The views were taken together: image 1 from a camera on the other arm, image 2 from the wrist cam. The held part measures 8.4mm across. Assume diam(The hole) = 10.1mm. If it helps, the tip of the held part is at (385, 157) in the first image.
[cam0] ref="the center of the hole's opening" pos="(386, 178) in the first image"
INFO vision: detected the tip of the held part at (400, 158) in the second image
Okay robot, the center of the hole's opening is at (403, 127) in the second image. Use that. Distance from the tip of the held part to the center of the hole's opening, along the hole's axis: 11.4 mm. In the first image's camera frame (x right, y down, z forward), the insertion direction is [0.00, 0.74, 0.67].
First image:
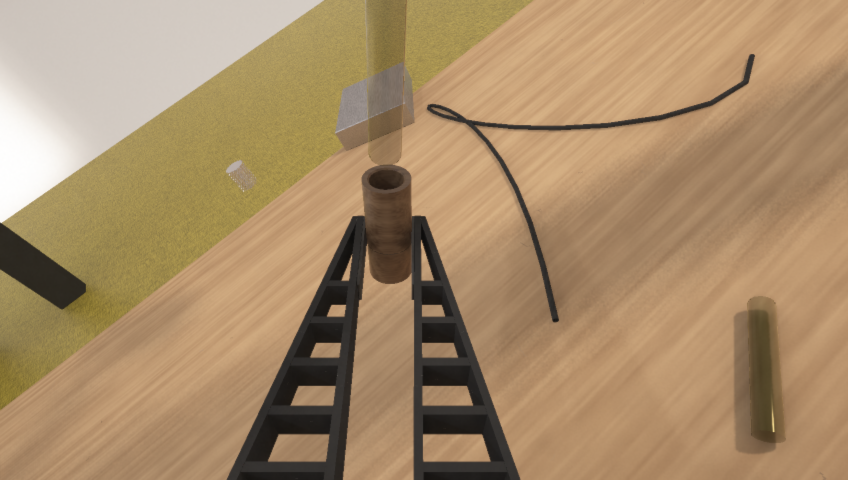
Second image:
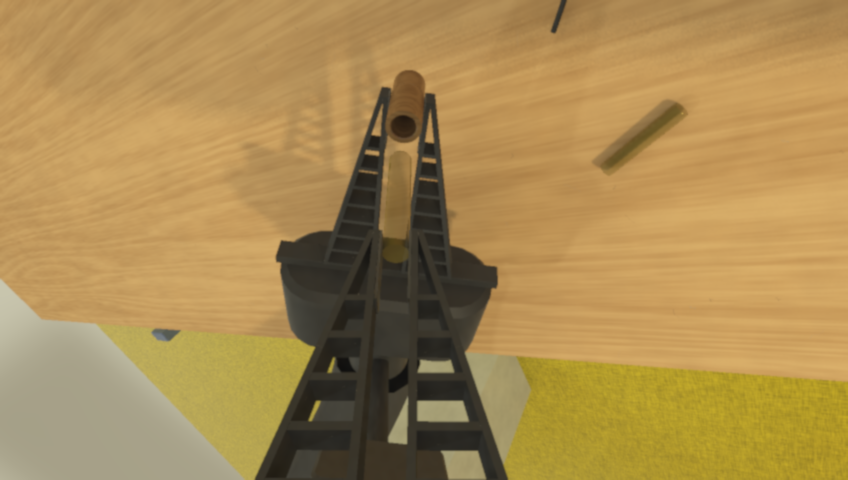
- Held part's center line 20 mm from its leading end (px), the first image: (385, 84)
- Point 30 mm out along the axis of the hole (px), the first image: (381, 75)
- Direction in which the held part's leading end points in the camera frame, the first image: [-0.05, 0.71, 0.70]
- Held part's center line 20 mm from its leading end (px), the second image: (398, 193)
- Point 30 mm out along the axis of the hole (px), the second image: (397, 172)
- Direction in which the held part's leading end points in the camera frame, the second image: [0.01, -0.72, 0.70]
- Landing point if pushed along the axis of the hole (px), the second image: (402, 142)
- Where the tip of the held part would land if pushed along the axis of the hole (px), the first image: (386, 193)
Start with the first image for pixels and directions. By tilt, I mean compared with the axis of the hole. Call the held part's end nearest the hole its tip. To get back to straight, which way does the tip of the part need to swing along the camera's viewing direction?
Toward the camera
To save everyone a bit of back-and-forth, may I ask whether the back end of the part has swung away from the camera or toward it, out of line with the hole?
Toward
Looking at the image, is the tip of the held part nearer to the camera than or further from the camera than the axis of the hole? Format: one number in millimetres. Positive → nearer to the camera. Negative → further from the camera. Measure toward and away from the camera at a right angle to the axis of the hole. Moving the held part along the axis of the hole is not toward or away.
7.0
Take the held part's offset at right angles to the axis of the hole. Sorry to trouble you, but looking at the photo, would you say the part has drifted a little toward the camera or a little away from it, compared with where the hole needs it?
toward
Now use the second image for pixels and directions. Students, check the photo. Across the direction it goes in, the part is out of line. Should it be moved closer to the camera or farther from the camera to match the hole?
Closer
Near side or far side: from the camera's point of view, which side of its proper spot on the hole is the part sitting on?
Far side
